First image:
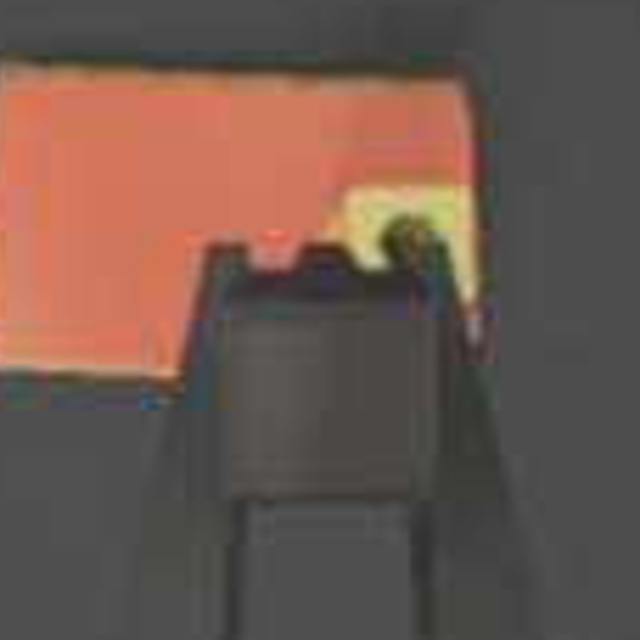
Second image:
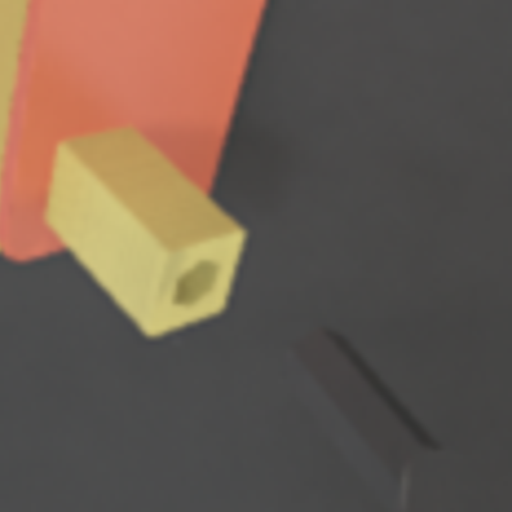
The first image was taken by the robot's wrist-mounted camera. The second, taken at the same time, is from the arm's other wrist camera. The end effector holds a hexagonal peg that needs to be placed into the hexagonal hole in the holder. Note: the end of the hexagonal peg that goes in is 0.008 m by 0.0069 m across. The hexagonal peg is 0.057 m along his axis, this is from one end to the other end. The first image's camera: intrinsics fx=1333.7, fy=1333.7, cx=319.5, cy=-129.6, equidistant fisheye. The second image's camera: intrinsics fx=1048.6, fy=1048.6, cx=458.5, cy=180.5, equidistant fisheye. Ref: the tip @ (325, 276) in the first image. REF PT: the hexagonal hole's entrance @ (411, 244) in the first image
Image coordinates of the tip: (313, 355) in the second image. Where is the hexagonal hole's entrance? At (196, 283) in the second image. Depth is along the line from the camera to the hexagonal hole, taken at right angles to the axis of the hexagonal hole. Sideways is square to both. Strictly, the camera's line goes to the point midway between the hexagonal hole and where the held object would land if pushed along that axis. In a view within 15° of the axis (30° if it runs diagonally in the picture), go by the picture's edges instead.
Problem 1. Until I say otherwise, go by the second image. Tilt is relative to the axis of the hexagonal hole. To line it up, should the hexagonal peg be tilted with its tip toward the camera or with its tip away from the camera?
Tilt it 14° with its tip toward the camera.
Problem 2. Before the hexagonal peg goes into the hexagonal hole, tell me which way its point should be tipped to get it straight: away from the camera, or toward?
Toward
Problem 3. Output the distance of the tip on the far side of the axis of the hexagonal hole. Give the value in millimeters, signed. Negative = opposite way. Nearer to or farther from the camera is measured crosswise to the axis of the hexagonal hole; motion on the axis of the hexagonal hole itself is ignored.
-14.1
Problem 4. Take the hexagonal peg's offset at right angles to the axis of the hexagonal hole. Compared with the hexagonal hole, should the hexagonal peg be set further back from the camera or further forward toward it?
Further back
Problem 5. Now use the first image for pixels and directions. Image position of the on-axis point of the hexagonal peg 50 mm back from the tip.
(329, 384)
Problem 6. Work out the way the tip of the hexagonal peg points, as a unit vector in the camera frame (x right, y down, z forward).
[0.00, 0.18, 0.98]
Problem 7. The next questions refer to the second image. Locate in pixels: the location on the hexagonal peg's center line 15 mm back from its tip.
(388, 447)
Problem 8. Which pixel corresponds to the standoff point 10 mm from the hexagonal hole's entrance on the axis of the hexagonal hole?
(244, 331)
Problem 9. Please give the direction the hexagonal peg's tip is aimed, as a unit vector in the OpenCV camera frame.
[-0.58, -0.50, 0.64]
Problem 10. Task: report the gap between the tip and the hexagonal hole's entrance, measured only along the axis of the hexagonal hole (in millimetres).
25.8 mm
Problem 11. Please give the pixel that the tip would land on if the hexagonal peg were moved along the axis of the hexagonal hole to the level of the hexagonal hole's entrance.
(171, 219)
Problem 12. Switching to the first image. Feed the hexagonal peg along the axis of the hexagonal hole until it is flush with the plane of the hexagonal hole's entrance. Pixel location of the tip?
(300, 305)
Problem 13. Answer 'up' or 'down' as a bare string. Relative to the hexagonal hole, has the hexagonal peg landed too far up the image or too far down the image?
down
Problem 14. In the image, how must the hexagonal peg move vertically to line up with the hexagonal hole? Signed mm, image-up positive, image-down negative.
+7.2 mm
